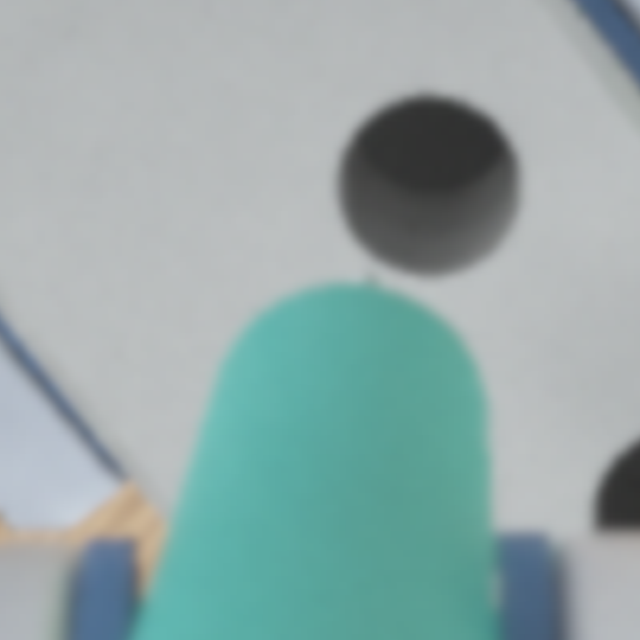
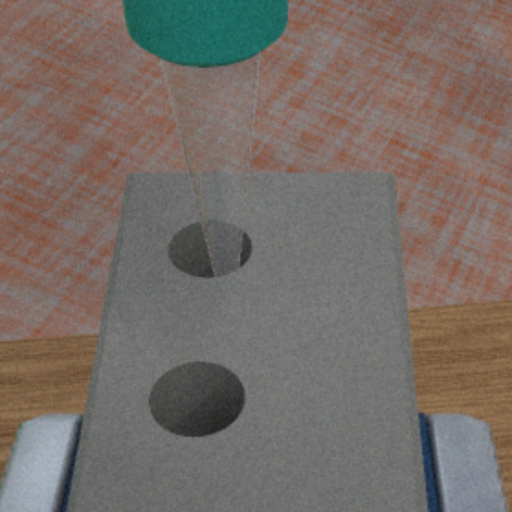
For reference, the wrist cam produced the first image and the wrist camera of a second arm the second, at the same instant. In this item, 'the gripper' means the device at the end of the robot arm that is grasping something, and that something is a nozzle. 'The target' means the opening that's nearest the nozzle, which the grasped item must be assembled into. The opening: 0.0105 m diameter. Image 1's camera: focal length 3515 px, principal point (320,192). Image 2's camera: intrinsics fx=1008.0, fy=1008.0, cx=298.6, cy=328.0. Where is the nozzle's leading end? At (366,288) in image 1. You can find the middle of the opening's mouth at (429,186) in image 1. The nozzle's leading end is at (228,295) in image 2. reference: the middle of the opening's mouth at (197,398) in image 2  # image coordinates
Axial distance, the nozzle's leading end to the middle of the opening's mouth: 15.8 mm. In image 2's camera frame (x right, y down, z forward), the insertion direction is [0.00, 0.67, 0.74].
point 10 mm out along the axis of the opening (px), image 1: (428,216)
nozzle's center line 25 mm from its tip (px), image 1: (352,393)
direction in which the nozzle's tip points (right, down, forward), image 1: [0.04, -0.16, 0.99]
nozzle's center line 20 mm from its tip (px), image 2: (215,127)
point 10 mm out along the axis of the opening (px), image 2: (189,337)
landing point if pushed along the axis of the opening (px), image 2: (235,395)
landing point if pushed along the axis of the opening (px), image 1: (373,234)
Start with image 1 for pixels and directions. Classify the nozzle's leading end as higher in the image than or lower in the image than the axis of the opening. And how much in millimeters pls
2.8 mm lower
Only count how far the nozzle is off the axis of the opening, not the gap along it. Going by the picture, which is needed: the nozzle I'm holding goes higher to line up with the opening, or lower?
higher
